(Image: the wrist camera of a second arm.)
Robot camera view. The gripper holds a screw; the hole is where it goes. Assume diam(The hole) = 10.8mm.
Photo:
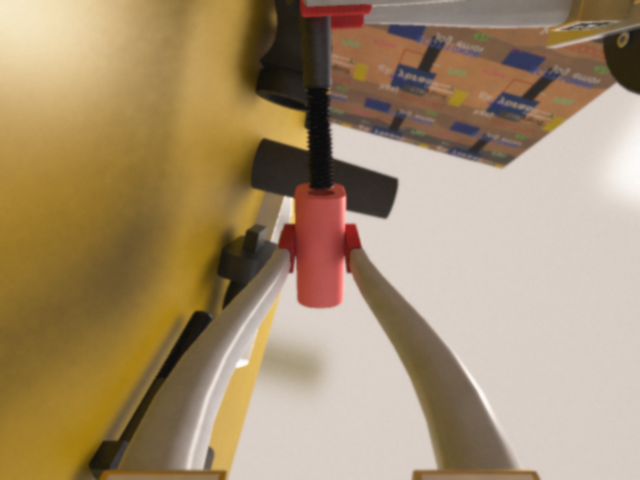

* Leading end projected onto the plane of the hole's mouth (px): (321, 190)
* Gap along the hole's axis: 1.4 mm
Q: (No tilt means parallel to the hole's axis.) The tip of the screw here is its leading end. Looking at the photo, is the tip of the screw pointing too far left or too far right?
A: It's pointing too far right.
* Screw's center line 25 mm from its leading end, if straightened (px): (321, 117)
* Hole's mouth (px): (320, 192)
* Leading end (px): (321, 187)
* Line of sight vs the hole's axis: 78°
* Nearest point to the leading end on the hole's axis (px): (320, 189)
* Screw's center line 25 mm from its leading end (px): (318, 117)
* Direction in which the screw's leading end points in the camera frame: [0.04, 0.93, 0.37]
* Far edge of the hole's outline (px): (320, 189)
